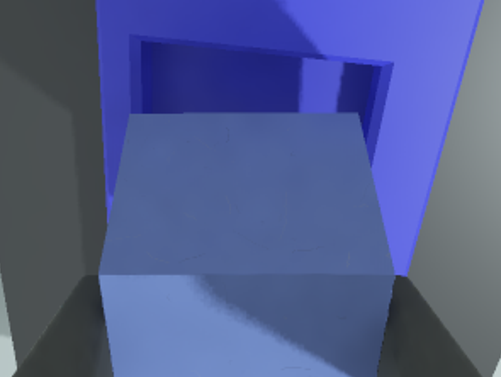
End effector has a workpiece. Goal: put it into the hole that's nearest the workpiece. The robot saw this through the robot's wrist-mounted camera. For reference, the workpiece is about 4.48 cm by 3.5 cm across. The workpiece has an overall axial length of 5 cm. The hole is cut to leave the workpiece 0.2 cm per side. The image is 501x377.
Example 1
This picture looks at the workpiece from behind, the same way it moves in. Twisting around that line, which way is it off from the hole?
Counterclockwise.
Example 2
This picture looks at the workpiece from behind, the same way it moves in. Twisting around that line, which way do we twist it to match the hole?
Clockwise.
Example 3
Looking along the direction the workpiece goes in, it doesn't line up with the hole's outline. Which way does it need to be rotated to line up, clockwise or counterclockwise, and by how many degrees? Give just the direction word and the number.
clockwise 4
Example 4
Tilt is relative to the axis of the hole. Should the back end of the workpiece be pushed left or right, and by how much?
Left, 6°
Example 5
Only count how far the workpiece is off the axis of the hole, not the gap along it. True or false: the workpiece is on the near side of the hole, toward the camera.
False
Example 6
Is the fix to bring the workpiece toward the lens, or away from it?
Toward the lens, 5.0 mm.
